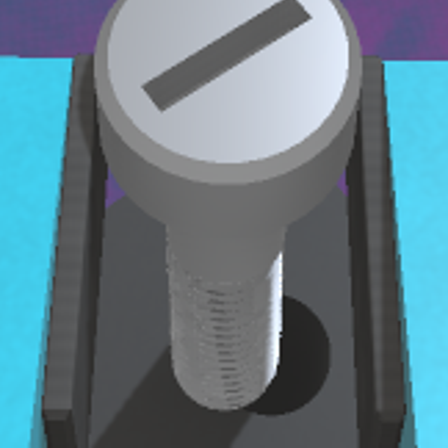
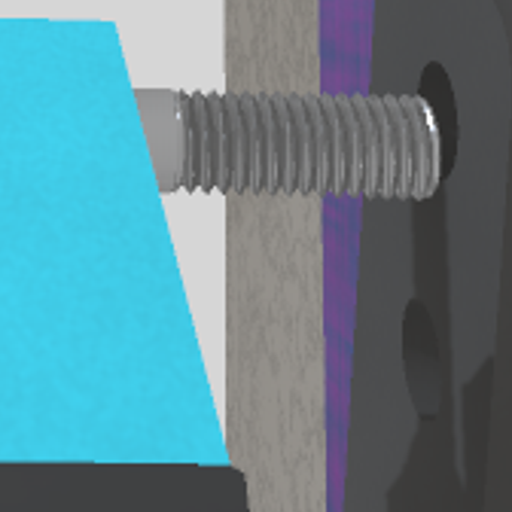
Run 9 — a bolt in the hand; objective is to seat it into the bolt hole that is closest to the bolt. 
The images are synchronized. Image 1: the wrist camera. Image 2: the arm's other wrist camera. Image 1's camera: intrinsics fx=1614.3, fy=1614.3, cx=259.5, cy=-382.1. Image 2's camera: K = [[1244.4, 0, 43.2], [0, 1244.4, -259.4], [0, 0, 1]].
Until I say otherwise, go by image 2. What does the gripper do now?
Move the bolt 2.5 mm up in the image and 3.4 mm closer to the camera. Then guide it straight in.

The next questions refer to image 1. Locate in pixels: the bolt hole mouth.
(270, 352)

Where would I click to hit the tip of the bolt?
(224, 357)

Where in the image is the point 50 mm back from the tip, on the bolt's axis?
(228, 58)

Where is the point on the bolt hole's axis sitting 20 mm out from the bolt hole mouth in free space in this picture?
(276, 251)

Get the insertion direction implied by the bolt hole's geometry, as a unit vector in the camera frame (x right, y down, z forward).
[-0.02, 0.73, 0.68]

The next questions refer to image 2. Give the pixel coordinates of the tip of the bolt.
(424, 146)

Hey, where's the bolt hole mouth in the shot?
(436, 119)

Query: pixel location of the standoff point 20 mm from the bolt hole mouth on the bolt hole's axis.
(230, 114)

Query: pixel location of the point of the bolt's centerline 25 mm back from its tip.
(172, 140)

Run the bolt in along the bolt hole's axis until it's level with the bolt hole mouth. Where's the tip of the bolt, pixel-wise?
(426, 146)

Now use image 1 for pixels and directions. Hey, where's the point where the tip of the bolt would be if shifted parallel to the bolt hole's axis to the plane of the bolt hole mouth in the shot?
(224, 357)

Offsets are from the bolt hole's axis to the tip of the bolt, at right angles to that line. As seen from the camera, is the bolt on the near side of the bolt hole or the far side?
near

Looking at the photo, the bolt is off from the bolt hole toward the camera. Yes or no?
Yes

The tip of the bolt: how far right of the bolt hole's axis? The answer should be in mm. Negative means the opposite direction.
-4.2

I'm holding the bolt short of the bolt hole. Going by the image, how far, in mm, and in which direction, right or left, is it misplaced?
4.2 mm, left
